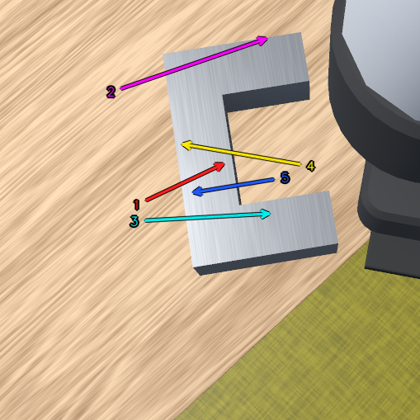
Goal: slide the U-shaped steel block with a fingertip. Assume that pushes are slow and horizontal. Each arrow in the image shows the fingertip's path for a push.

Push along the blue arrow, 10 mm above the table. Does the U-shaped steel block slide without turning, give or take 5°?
No

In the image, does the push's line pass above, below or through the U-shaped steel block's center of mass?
Below it

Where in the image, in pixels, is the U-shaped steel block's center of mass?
(237, 156)

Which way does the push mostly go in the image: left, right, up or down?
left
